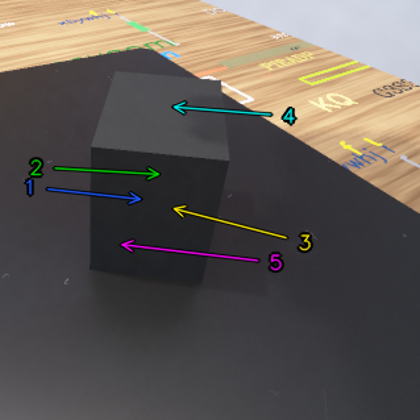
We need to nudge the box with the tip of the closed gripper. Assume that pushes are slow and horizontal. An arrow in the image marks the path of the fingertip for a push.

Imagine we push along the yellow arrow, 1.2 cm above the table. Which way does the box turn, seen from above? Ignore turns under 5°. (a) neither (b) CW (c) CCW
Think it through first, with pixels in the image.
The push goes from (286, 237) to (174, 208).
In the image, it goes mostly left.
The center of mass is at (156, 172). Projected to the push's height, it's at (153, 205).
The push's line passes through the center of mass.
Pushing left, through the center of mass, slides it with almost no turn.
Answer: a
